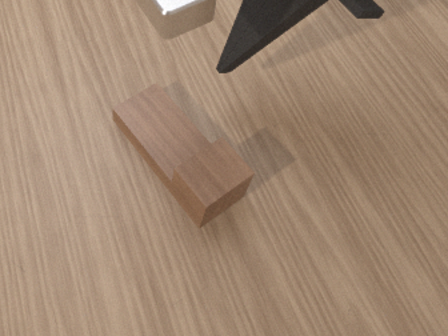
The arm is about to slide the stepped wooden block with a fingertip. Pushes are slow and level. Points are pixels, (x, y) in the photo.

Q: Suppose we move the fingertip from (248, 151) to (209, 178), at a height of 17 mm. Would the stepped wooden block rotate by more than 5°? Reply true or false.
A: true
